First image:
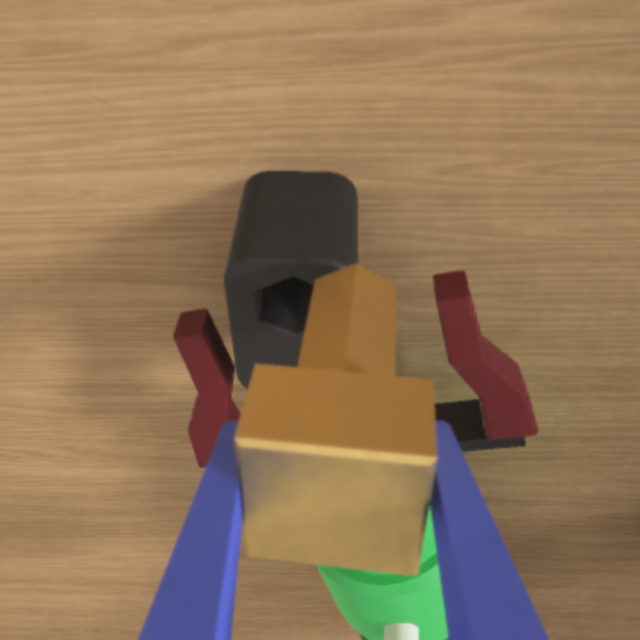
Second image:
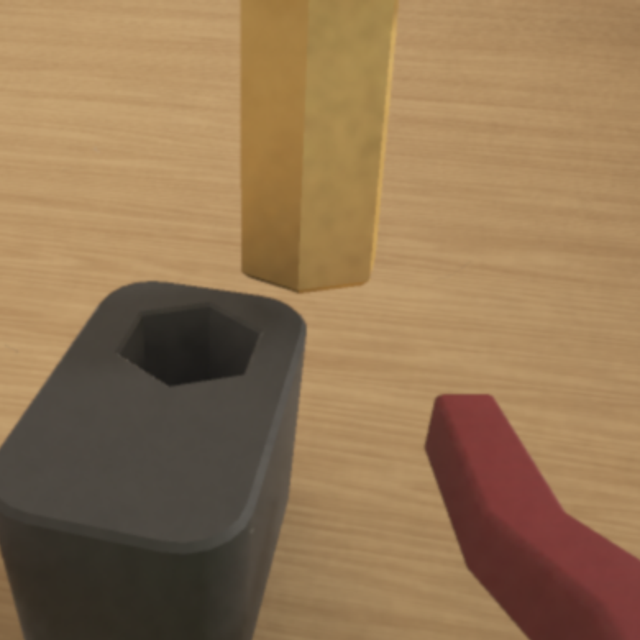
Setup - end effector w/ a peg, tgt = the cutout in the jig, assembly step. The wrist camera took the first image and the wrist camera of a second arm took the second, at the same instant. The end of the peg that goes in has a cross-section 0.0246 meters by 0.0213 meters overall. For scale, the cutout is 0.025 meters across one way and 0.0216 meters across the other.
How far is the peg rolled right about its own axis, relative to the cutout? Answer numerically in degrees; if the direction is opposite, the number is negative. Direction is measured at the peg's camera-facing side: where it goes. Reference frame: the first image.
0
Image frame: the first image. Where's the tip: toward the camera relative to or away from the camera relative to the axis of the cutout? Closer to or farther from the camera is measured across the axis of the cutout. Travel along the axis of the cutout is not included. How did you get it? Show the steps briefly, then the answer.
The first image: tip at (355, 298), cutout at (294, 307)
The second image: tip at (309, 270), cutout at (190, 341)
Let g be the gap along the axis, d the offset away from the first image's camera, and s the offset to the right in the first image
s ≈ 17.0 mm
In the first image it looks -4.0 mm out along the axis: 0.74 g + 0.67 d - 0.04 s = -4.0
In the second image it looks 12.0 mm out along the axis: 0.82 g - 0.54 d - 0.17 s = 12.0
Solving: g = 8.6 mm, d = -14.5 mm
So: toward
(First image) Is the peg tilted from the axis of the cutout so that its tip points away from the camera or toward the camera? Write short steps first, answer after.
Tip at (355, 298)
50 mm back along its center line: (338, 450)
If it were straight, that would be at (355, 473)
The difference has a component of 19.0 px toward the camera
At about 2.57 px/mm, that's 19.0 / 2.57 = 7.4 mm
Its rear end leans asin(7.4 / 50) = 9° that way, so its tip points away from the camera
So: away
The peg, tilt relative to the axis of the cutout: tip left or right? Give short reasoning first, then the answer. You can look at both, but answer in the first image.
Tip at (355, 298)
50 mm back along its center line: (338, 450)
If it were straight, that would be at (355, 473)
The difference has a component of 19.3 px left
At about 4.89 px/mm, that's 19.3 / 4.89 = 3.9 mm
Its rear end leans asin(3.9 / 50) = 4° that way, so its tip points right
So: right
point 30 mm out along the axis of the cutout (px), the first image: (285, 394)
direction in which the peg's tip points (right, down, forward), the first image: [0.11, -0.52, 0.85]
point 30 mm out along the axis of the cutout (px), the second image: (189, 169)
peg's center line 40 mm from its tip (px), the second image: (321, 4)
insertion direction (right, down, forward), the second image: [-0.01, 0.74, 0.67]
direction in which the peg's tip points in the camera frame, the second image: [0.02, 0.84, 0.54]
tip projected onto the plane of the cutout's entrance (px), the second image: (304, 313)
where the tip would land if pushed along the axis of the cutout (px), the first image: (354, 275)
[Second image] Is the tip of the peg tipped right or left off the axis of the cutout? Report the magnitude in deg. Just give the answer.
right, 3°
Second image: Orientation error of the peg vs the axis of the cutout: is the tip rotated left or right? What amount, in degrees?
right, 3°
